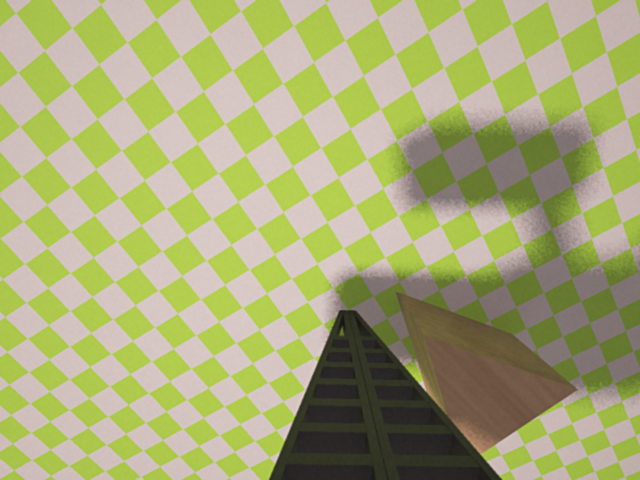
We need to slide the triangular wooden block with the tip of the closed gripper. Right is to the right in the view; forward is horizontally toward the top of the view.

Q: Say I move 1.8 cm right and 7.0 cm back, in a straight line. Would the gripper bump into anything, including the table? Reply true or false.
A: false

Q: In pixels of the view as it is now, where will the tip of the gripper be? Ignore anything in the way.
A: [380, 442]

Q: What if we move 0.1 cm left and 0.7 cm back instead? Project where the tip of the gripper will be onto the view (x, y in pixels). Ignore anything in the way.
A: [344, 330]

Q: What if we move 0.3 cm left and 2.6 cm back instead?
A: [339, 367]
